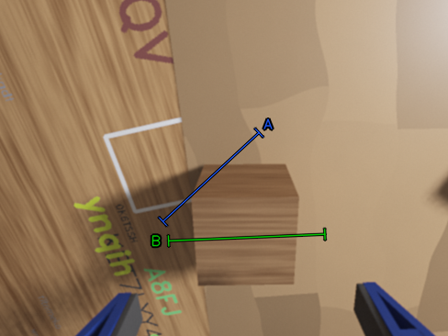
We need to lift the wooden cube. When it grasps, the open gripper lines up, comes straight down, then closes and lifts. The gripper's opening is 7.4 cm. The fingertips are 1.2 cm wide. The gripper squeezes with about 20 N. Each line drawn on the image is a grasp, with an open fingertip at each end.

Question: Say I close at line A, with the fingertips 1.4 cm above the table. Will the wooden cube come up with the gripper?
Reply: No
